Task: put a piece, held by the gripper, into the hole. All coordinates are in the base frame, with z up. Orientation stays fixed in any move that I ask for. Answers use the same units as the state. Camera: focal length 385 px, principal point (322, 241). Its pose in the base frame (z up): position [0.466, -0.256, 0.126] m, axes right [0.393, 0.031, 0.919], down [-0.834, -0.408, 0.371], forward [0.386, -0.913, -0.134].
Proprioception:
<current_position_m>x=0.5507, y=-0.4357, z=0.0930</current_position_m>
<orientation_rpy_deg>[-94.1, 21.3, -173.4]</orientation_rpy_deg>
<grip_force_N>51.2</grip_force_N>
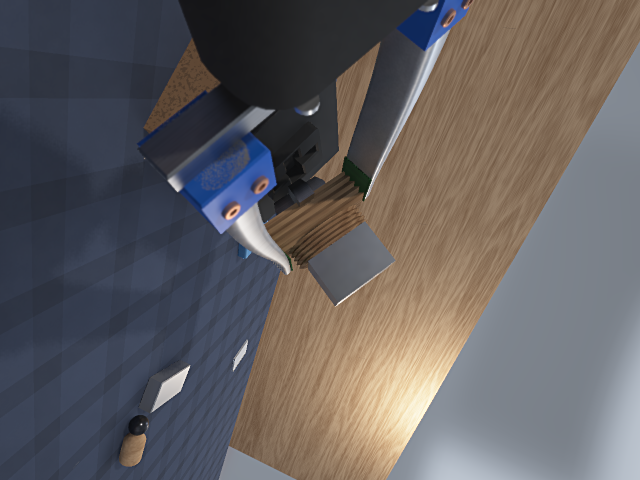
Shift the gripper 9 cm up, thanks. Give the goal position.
x=0.5507, y=-0.4357, z=0.1830
